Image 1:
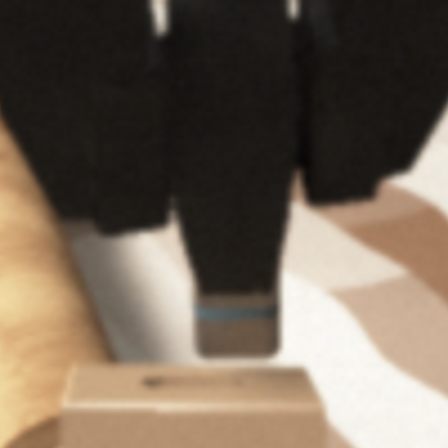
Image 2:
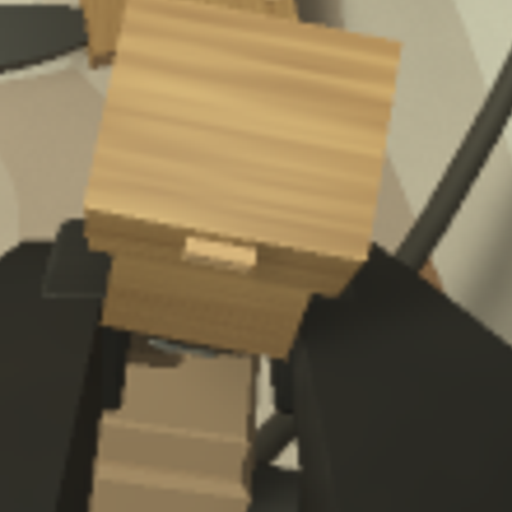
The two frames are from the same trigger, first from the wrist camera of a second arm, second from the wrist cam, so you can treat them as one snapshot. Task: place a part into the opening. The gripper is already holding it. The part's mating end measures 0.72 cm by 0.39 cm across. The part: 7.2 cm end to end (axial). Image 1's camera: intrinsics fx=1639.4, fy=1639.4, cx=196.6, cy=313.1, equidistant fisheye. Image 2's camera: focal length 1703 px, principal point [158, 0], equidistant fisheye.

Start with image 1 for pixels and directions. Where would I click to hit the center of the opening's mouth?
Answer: [192, 382]
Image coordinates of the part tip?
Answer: [238, 348]
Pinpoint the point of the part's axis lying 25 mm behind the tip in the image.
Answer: [229, 64]
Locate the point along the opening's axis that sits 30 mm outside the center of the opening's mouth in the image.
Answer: [195, 11]
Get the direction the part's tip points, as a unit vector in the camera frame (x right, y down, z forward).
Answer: [0.04, 0.85, 0.53]
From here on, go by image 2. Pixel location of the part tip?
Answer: [188, 332]
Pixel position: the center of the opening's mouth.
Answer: [142, 341]
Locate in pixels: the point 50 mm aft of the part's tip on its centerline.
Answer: [219, 219]
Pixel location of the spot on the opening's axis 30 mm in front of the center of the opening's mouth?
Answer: [189, 138]
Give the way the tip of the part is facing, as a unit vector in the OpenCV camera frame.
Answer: [-0.02, 0.32, 0.95]
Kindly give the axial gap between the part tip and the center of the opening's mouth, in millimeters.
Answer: 2.9 mm
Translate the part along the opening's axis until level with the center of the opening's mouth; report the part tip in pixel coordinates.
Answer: [184, 348]
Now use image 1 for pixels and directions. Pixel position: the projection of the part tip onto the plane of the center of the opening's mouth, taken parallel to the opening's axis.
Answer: [237, 383]
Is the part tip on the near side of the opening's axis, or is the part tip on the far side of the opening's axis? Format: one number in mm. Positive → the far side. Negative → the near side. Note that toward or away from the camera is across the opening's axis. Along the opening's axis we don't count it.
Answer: 0.0
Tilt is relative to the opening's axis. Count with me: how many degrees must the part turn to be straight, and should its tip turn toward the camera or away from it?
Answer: 24 degrees, toward the camera.
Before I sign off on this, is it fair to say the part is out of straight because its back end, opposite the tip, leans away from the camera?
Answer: No
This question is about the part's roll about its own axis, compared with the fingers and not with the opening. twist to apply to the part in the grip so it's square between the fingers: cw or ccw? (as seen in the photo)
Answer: ccw
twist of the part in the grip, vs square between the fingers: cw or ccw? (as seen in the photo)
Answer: cw
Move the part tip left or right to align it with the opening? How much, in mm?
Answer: left, 3.7 mm
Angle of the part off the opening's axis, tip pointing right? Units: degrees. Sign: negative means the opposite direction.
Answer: 2
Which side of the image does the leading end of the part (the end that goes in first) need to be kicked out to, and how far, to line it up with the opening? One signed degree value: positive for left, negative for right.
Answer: 2°
